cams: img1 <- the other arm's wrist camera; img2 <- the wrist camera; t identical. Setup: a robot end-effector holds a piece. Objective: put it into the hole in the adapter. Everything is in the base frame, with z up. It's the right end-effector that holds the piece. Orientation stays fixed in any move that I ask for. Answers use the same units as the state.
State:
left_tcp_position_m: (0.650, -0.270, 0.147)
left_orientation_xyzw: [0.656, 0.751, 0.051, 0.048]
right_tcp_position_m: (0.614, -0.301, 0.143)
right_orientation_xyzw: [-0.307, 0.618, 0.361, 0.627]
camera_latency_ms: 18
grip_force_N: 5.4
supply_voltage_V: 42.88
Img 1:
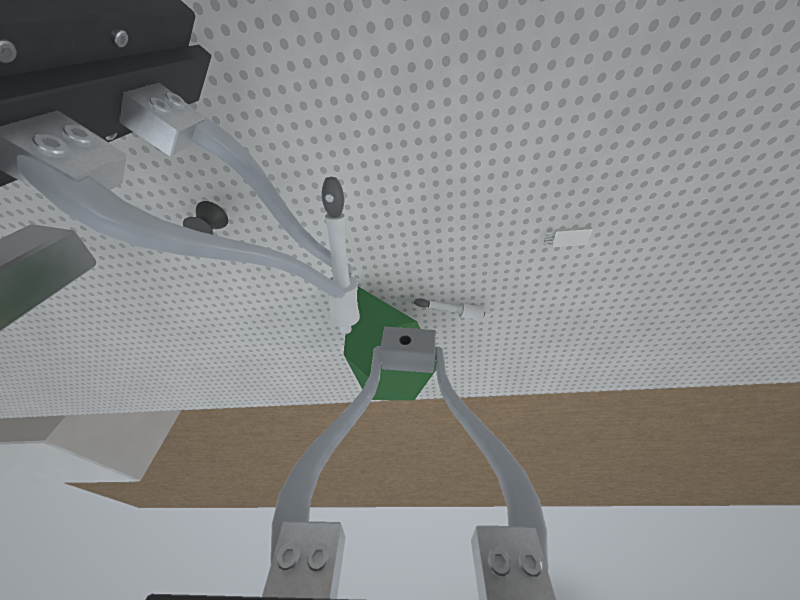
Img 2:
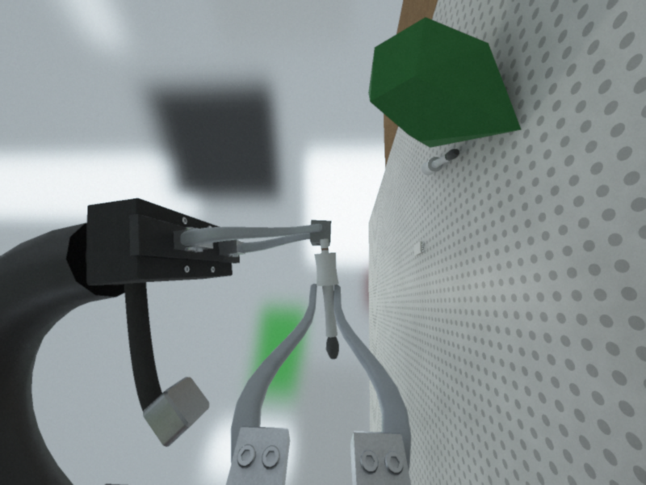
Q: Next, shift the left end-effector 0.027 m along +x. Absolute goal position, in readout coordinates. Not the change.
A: (0.677, -0.270, 0.147)
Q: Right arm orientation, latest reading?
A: [-0.307, 0.618, 0.361, 0.627]
